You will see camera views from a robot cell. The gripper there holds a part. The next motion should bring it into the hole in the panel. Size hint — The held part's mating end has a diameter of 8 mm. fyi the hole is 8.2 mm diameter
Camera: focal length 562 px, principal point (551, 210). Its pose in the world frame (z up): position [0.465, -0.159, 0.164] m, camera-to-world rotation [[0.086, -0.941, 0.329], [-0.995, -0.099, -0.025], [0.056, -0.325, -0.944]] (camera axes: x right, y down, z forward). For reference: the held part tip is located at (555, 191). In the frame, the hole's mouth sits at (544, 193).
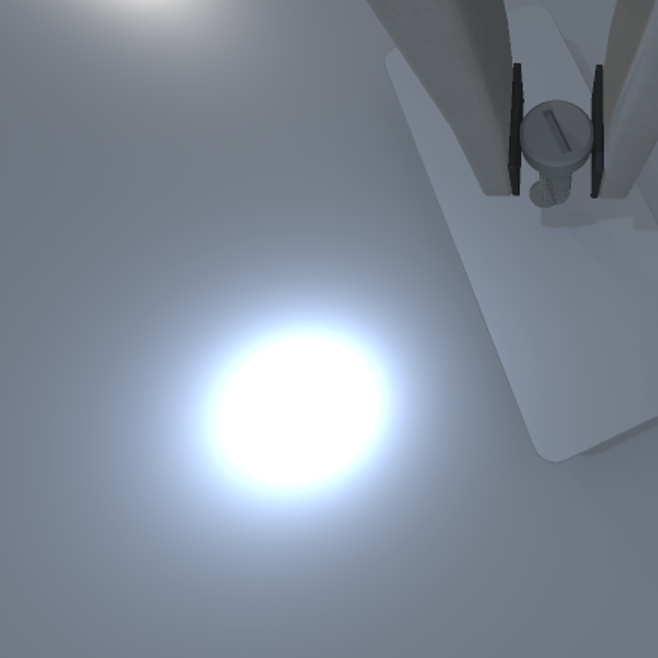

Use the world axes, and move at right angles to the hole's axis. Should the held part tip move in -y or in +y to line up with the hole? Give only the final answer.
+y
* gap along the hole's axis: 5.4 mm
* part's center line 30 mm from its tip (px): (556, 139)

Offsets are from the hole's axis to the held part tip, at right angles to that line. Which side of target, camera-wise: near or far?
Near.

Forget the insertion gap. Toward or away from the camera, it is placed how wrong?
Too much toward the camera

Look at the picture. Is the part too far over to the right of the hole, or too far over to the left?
right
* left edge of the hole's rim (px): (529, 191)

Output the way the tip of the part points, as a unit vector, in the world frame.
[0.00, -0.05, -1.00]

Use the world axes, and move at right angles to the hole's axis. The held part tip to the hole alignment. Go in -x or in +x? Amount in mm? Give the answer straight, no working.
+x, 1.1 mm

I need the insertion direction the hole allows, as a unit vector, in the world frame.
[0.00, 0.00, -1.00]
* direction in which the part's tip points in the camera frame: [0.00, 0.33, 0.94]
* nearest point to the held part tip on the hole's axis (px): (545, 186)
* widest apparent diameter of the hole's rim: 30 px
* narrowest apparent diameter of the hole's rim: 28 px
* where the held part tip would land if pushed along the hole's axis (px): (554, 198)

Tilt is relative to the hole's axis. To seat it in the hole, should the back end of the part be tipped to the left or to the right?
right

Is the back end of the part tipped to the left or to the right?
left
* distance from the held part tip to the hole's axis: 2.9 mm
